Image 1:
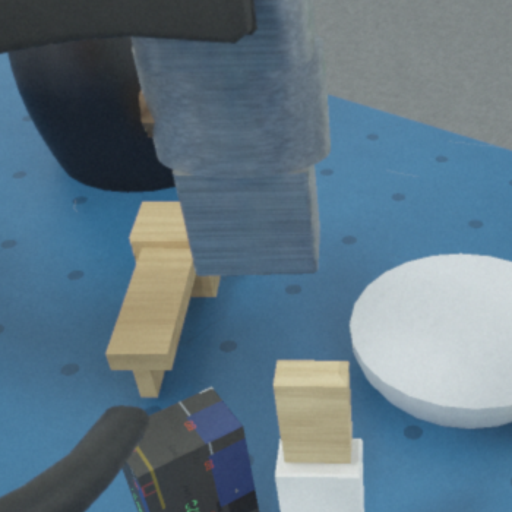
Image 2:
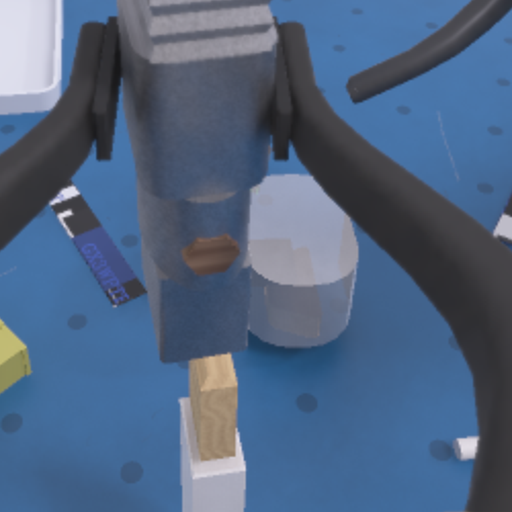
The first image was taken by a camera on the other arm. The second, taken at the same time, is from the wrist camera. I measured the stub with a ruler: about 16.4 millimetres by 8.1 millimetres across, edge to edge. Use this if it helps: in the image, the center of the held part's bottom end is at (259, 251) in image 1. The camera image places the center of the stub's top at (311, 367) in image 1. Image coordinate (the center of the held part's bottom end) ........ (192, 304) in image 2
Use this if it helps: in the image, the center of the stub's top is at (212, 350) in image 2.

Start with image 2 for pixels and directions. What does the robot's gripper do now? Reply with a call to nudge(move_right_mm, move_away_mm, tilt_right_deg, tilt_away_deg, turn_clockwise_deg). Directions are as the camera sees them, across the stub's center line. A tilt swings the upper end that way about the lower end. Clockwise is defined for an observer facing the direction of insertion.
nudge(4.2, 10.0, 0, 1, 2)

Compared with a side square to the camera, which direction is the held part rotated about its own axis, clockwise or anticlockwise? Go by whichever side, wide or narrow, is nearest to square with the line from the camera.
Anticlockwise

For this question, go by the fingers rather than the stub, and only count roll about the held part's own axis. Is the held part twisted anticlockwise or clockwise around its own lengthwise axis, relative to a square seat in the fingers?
Anticlockwise
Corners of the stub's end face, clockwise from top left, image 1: (284, 360), (339, 361), (338, 373), (282, 373)
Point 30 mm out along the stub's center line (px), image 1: (300, 256)
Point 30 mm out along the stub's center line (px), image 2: (213, 254)
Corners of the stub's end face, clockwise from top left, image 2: (198, 328), (216, 325), (227, 373), (208, 375)
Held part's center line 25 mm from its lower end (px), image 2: (192, 210)
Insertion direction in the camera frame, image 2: [0.01, 0.83, 0.55]
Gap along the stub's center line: 27 mm
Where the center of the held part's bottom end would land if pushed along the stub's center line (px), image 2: (193, 390)
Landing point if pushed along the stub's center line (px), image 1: (273, 349)

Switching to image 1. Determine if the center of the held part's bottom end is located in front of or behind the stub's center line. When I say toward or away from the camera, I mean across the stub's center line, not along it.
Behind
